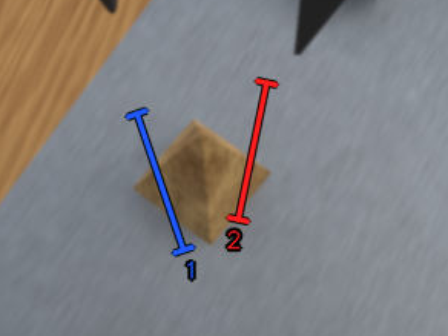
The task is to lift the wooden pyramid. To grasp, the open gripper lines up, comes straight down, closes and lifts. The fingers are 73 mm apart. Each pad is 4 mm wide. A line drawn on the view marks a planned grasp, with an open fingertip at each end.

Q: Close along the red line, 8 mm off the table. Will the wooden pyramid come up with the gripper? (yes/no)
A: no
